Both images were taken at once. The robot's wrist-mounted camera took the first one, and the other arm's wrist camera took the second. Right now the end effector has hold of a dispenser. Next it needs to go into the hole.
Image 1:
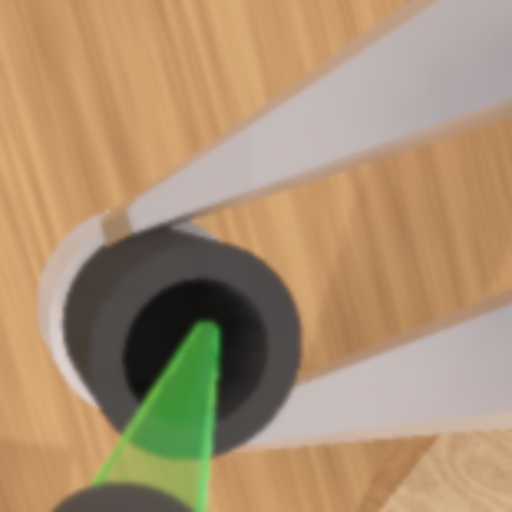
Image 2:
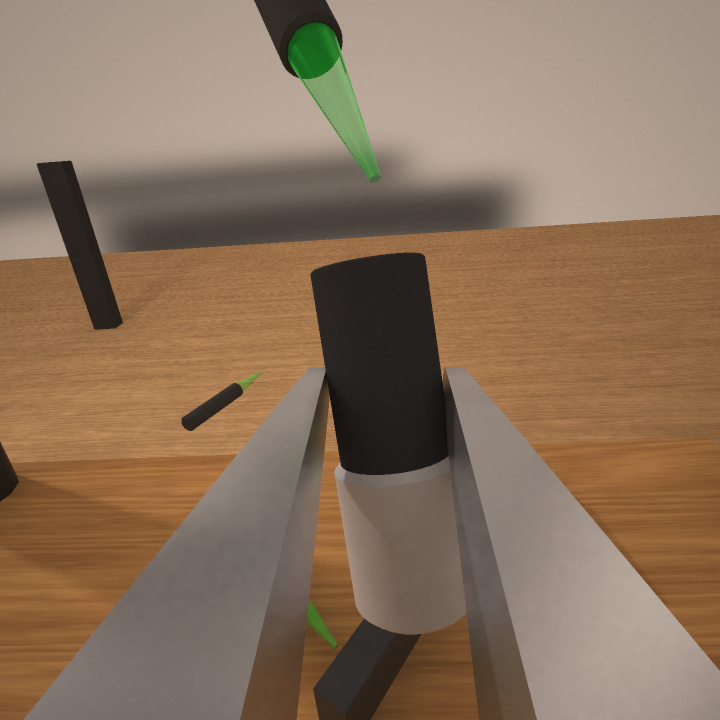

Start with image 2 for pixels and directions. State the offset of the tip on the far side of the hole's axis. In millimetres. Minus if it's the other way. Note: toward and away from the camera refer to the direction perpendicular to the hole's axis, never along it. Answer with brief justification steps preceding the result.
Tip at [375, 179], hole at [367, 264]
Gap along the axis ≈ 16.2 mm
Pushed straight in, it lands at [387, 261]
Its miss has a component of 0.2 px away from the camera
Scale that way ≈ 0.6 px/mm
Offset = 0.2 / 0.6 = 0.3 mm
Answer: 0.3
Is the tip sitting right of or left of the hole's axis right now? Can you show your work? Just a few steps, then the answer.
Tip at [375, 179], hole at [367, 264]
Gap along the axis ≈ 16.2 mm
Pushed straight in, it lands at [387, 261]
Its miss has a component of 20.5 px right
Scale that way ≈ 5.0 px/mm
Offset = 20.5 / 5.0 = 4.1 mm
Answer: Right
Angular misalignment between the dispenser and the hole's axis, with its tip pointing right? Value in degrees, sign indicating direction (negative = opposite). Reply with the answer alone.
14
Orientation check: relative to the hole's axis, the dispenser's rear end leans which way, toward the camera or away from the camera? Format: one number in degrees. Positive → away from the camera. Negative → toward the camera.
23
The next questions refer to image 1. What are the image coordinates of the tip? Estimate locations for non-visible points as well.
[206, 333]
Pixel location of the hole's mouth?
[195, 354]
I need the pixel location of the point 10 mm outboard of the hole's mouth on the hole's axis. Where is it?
[210, 365]
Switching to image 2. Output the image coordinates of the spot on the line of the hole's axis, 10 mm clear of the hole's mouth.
[359, 214]
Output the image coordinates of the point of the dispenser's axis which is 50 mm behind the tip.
[297, 17]
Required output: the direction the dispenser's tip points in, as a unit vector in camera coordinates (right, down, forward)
[0.35, 0.88, -0.32]
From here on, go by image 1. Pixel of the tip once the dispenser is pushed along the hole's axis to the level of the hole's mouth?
[181, 318]
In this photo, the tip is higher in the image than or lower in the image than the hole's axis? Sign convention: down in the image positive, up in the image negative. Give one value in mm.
-3.7
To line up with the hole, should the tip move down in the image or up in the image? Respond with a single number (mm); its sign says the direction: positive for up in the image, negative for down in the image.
-3.7
